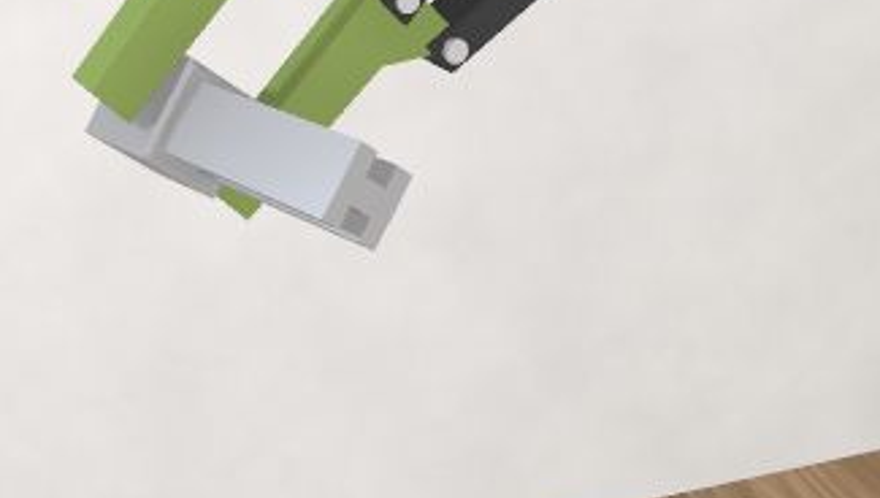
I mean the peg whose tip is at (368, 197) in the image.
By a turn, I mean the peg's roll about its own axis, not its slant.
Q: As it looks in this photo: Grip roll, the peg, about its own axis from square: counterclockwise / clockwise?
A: Counterclockwise
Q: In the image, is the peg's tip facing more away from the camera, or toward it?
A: Toward
